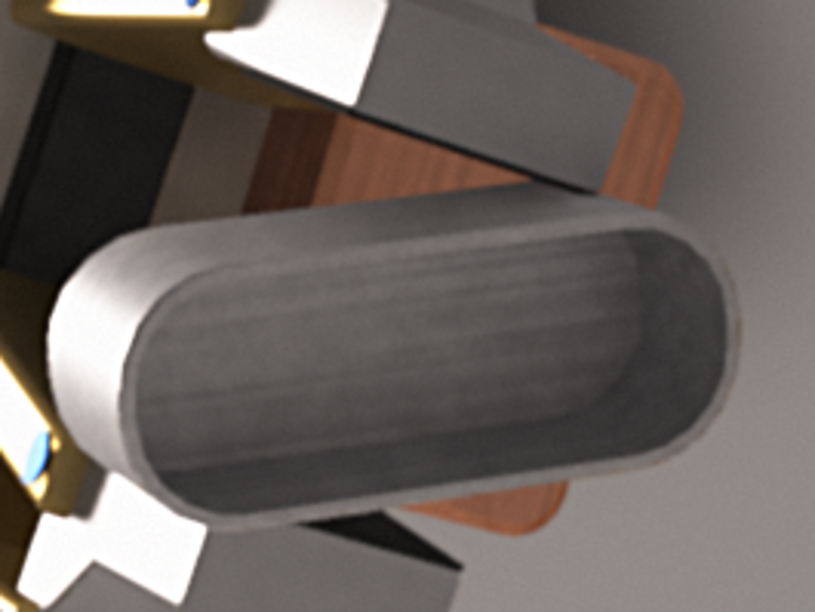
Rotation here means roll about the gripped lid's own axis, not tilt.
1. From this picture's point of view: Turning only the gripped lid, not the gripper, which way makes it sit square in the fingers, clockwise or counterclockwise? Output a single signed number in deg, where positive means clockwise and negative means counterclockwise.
24
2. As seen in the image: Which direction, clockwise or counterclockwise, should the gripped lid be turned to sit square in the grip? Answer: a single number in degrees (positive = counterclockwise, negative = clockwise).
-24
